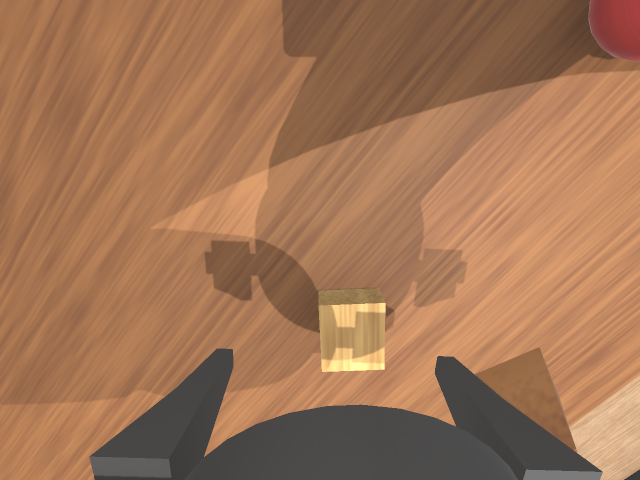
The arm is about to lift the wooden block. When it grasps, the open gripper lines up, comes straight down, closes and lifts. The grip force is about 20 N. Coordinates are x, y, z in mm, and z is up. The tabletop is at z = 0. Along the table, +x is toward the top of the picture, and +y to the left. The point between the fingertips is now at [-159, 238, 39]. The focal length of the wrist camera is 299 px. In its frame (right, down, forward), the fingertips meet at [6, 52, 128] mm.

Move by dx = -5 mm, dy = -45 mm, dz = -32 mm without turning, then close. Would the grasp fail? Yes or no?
Yes

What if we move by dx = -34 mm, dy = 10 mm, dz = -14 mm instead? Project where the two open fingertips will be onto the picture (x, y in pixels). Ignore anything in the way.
[225, 396] and [398, 402]

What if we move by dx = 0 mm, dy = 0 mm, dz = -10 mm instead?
[240, 342] and [428, 349]
